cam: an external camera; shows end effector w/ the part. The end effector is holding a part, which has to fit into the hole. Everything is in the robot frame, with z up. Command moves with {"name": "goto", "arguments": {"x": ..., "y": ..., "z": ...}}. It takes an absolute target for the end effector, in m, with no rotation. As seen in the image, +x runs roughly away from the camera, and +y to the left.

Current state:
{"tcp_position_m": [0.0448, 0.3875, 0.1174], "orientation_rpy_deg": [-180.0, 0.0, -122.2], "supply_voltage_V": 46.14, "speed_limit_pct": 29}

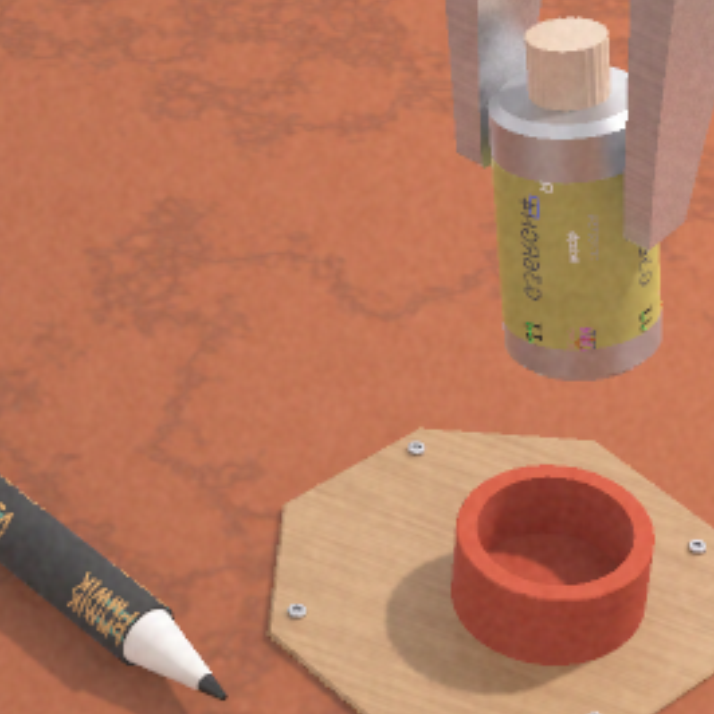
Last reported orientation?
[-180.0, 0.0, -122.2]

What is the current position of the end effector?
[0.0448, 0.3875, 0.1174]

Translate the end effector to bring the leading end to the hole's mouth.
{"name": "goto", "arguments": {"x": 0.0574, "y": 0.3891, "z": 0.0549}}

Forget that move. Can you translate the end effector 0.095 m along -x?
{"name": "goto", "arguments": {"x": -0.0502, "y": 0.3875, "z": 0.1174}}
